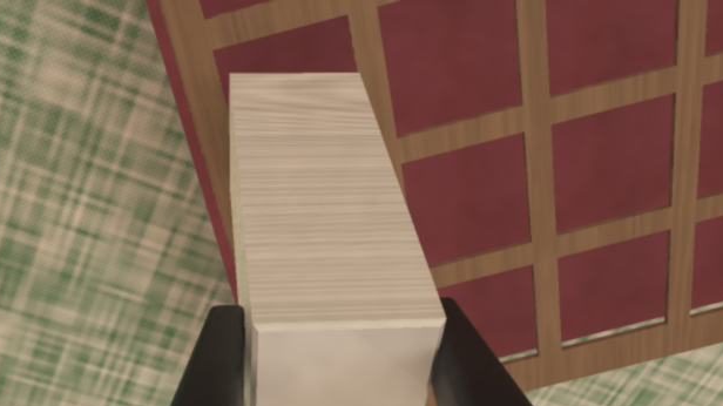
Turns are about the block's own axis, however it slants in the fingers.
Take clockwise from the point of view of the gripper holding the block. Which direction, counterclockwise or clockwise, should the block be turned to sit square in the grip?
counterclockwise
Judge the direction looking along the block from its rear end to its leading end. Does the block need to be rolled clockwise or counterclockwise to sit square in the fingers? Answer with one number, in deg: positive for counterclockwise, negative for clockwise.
4
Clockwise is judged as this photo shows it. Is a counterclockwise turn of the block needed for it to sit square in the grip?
yes
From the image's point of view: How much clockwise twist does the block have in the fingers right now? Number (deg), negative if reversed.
4
